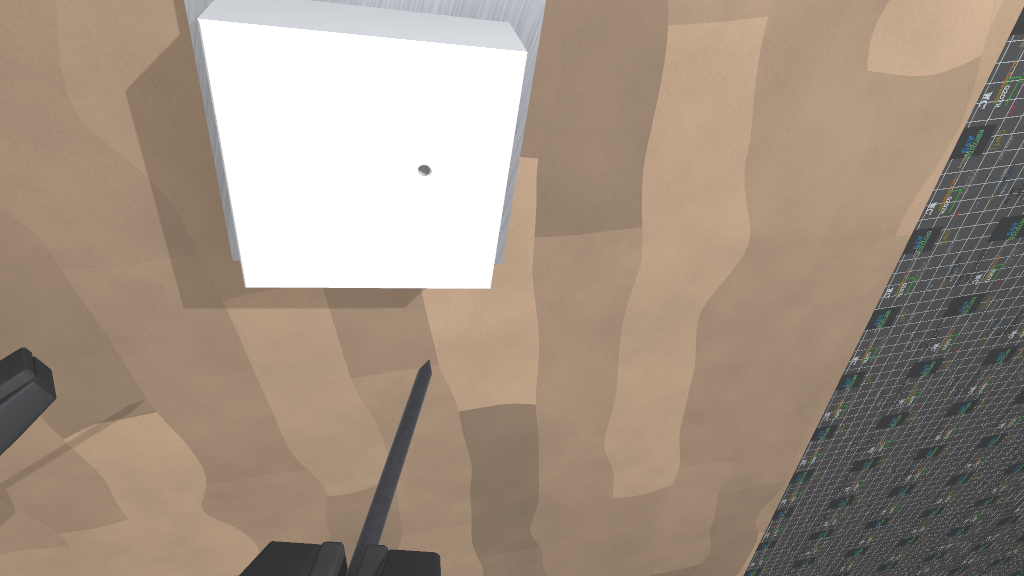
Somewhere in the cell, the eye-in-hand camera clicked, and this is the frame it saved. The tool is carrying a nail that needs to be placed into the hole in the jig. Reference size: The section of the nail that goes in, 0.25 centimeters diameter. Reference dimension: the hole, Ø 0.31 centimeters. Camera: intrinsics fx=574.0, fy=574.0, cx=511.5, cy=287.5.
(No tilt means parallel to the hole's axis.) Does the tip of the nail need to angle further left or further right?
Further left
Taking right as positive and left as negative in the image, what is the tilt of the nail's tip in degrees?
13°
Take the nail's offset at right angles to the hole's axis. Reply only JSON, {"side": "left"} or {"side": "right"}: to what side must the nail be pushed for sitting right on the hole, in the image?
{"side": "right"}
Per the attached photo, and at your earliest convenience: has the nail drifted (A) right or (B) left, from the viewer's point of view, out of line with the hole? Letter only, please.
B
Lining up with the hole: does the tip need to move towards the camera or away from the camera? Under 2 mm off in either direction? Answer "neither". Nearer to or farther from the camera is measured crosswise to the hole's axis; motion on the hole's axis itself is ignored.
towards
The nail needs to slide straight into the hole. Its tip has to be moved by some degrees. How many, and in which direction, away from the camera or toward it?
12 degrees, toward the camera.
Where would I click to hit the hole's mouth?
[424, 171]
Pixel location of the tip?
[428, 360]
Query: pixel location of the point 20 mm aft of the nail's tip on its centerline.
[403, 438]
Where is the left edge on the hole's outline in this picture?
[417, 172]
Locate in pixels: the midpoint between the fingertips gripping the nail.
[360, 571]
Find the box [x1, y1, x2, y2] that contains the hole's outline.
[417, 166, 430, 177]
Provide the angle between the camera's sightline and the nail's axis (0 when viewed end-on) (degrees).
36
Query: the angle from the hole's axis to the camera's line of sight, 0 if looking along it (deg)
28
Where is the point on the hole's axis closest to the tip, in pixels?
[444, 343]
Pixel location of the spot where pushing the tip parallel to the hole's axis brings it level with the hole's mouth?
[413, 185]
